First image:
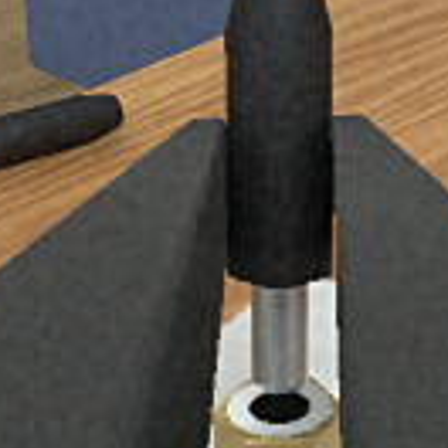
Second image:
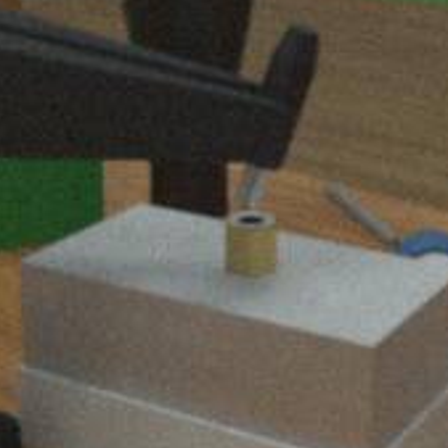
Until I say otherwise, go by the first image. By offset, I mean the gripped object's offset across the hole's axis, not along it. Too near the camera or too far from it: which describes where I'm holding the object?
Too near the camera.

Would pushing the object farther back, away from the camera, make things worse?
No

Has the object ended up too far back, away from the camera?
No

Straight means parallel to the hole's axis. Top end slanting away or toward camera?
away

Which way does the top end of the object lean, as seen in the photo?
Right

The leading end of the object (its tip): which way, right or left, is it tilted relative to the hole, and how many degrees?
Left, 1.8°
